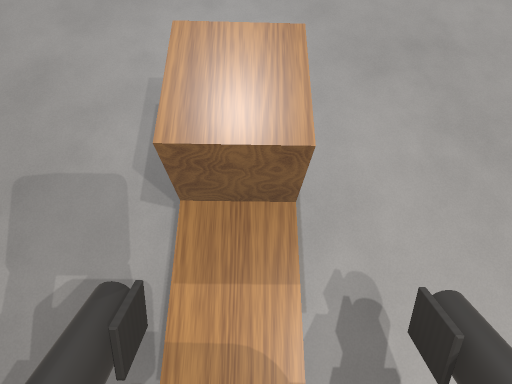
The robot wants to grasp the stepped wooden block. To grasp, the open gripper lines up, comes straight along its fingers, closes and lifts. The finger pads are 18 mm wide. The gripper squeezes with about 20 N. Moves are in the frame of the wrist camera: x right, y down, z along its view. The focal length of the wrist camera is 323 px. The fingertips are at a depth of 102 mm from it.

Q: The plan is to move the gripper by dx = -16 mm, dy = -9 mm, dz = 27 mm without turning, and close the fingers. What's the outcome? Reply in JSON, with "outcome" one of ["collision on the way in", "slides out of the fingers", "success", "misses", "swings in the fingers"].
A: {"outcome": "success"}

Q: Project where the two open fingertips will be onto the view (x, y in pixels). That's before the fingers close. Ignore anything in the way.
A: (129, 255) and (339, 261)
